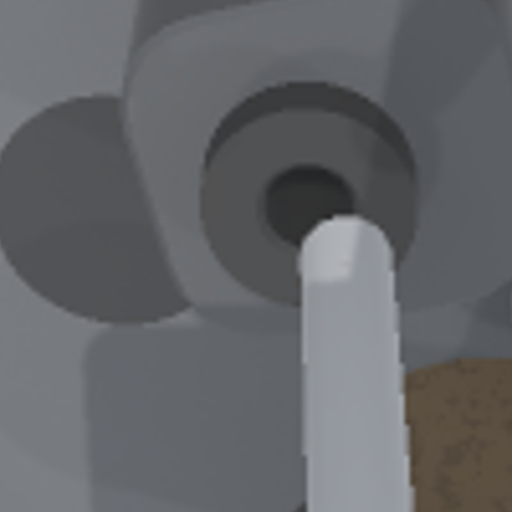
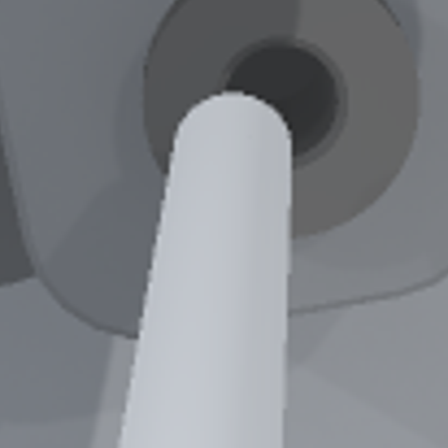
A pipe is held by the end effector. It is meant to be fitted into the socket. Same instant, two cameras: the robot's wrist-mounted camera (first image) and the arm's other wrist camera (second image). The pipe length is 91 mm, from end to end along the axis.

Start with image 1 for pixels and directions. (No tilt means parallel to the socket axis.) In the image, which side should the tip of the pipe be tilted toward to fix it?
Right
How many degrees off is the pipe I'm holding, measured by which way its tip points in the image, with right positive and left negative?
-3°
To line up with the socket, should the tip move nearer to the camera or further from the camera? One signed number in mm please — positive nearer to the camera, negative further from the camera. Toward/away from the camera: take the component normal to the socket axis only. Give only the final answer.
-1.5
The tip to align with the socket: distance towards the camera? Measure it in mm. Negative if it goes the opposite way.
-1.5
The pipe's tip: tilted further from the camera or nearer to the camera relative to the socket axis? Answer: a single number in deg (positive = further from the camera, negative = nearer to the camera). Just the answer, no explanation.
3
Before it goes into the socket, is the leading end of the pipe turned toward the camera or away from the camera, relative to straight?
away
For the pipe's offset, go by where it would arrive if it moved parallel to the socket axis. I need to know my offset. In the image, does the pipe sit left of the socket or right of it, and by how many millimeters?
Right of it, 3.5 mm
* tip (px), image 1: [346, 259]
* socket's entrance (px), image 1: [308, 211]
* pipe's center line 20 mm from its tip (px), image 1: [352, 376]
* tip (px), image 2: [232, 151]
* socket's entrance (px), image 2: [281, 104]
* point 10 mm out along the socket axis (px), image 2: [287, 134]
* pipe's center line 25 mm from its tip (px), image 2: [220, 266]
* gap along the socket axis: 10.3 mm
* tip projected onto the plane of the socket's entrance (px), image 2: [229, 119]
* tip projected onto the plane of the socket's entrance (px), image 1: [348, 199]
